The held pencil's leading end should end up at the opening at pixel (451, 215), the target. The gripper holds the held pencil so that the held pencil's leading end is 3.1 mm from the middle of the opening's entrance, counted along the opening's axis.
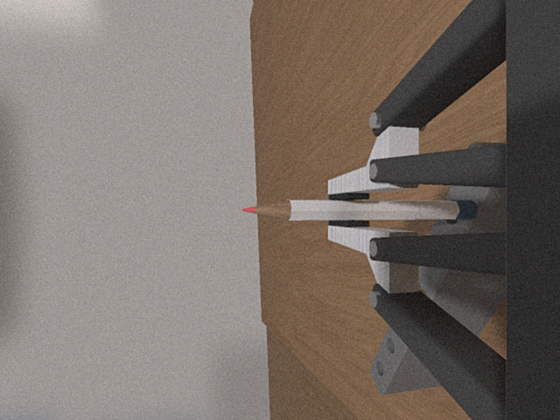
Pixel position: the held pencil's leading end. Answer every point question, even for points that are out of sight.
(471, 209)
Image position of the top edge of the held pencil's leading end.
(471, 202)
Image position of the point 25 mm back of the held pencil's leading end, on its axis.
(424, 209)
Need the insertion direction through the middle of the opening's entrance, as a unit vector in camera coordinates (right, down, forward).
[0.97, -0.02, 0.23]
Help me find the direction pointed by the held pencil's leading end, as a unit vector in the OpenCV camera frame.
[0.97, 0.00, 0.25]
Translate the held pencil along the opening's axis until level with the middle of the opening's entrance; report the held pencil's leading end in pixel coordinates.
(477, 209)
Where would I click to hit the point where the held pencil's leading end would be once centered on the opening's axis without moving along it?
(446, 215)
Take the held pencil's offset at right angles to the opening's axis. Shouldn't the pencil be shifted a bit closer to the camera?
No
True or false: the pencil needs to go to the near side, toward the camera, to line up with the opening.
False
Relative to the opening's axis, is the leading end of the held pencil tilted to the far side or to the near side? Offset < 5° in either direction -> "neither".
neither
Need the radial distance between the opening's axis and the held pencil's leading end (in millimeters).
17.1 mm
